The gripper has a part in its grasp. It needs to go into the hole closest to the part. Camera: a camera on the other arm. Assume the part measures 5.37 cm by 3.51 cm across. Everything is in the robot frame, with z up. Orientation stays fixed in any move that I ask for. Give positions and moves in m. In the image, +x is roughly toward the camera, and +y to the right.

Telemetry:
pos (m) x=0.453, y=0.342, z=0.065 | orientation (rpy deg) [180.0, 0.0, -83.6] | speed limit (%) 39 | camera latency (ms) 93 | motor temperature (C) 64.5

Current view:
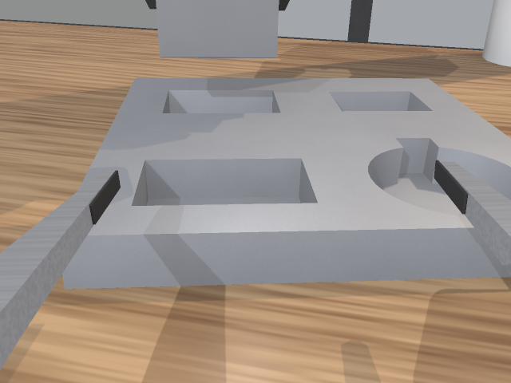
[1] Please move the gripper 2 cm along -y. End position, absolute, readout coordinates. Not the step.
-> x=0.453, y=0.322, z=0.065
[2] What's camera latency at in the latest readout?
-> 93 ms
